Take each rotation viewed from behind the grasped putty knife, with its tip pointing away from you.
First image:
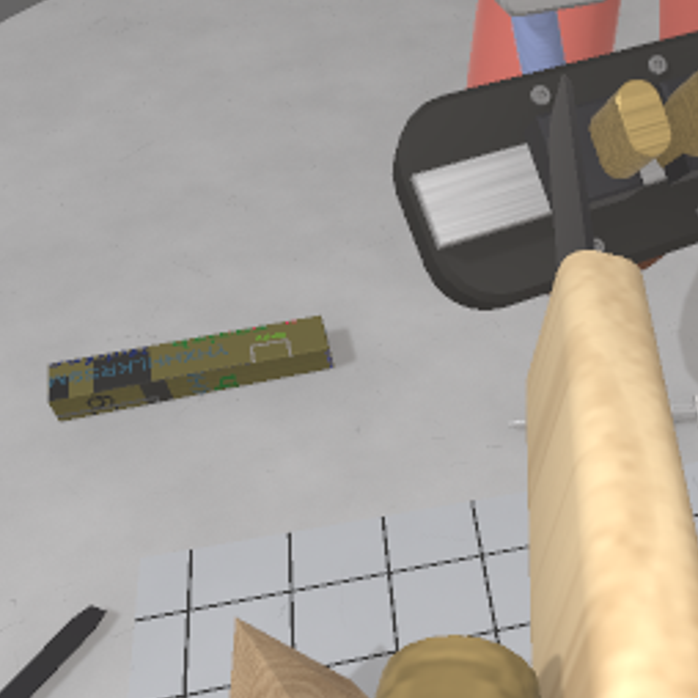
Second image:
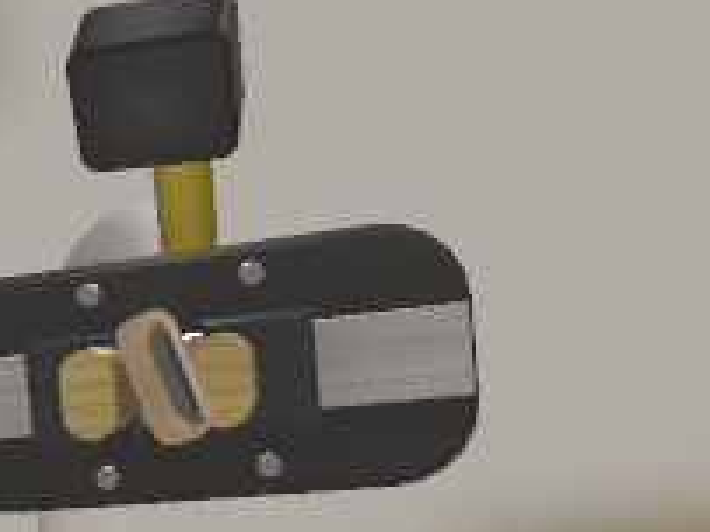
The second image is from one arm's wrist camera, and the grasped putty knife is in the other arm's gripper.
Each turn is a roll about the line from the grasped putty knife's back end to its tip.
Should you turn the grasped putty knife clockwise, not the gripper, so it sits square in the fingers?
No

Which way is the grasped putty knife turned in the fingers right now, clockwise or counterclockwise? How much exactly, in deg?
Clockwise, 16°

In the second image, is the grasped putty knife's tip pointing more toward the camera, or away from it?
Toward
